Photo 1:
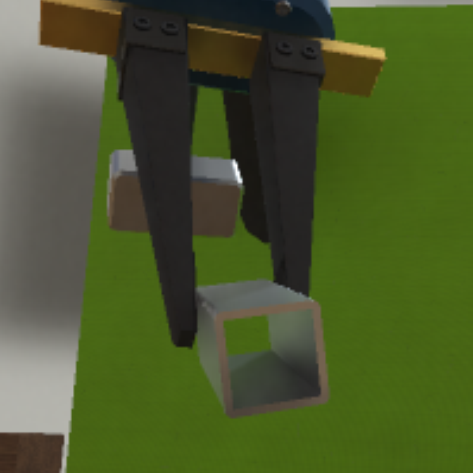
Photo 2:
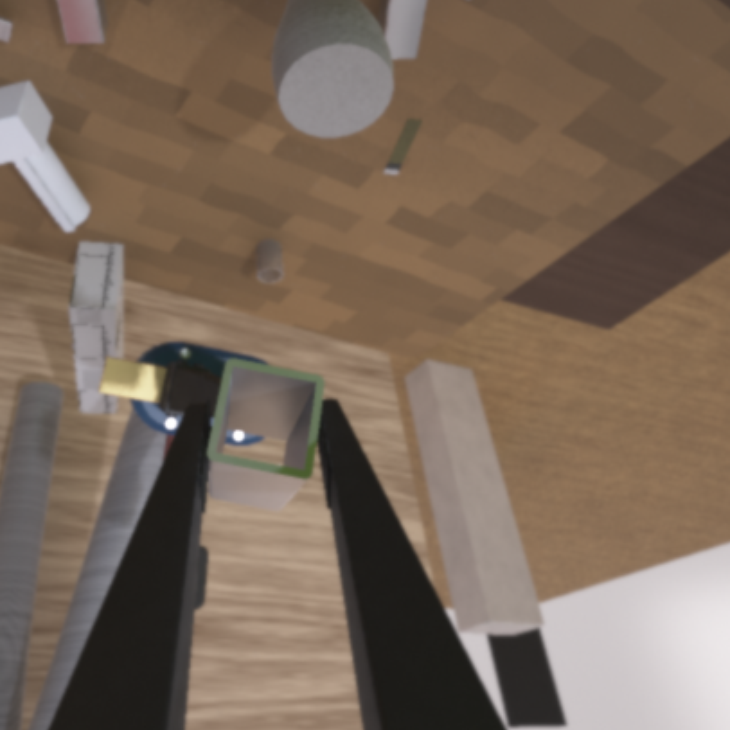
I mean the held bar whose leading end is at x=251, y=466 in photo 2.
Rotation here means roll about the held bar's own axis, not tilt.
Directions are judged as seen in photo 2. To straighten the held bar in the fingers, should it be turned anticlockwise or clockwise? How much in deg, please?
Anticlockwise, 12 deg
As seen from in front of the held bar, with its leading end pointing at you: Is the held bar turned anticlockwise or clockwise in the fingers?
Anticlockwise
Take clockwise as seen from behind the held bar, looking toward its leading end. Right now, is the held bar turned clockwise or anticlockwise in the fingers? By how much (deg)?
Clockwise, 12 deg
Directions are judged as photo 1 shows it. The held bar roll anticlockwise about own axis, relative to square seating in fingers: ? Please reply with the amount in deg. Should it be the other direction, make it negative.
12
